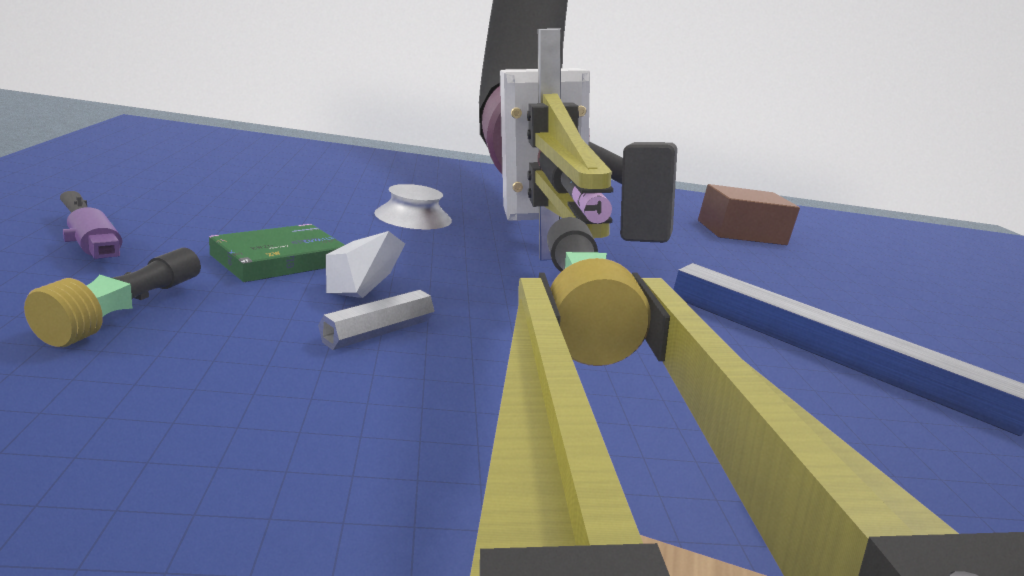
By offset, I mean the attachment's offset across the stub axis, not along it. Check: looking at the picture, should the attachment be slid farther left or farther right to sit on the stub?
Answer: Farther right
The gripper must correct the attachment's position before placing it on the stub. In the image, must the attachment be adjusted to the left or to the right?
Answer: To the right
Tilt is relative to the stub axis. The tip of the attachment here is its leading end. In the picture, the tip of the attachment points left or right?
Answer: right
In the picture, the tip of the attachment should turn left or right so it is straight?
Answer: left
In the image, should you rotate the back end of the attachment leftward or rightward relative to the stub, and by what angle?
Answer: Rightward, 2.8°
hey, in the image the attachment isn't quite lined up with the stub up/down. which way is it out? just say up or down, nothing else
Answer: down
